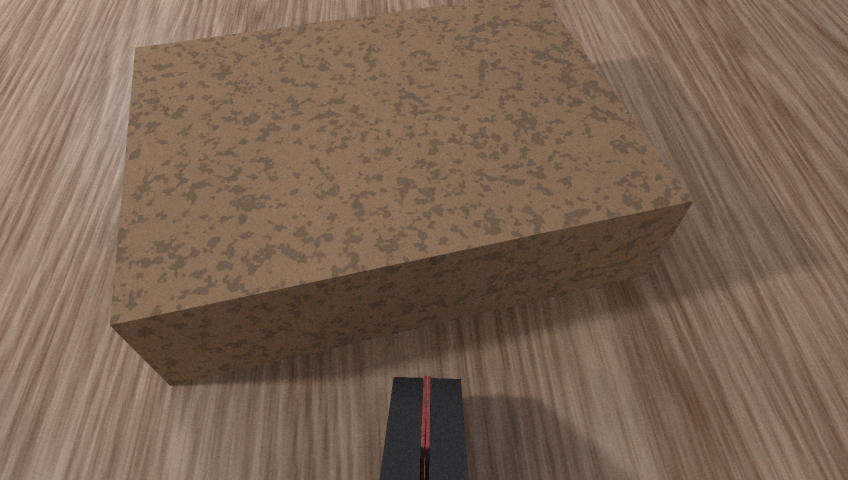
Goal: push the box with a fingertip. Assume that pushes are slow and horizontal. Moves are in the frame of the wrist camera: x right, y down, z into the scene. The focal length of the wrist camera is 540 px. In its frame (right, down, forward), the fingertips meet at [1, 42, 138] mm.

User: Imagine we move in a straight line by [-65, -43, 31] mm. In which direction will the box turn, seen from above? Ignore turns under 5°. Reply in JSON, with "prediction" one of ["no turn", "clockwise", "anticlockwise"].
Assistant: {"prediction": "clockwise"}

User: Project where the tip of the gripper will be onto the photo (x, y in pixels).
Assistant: [219, 237]

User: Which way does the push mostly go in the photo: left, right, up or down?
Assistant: left
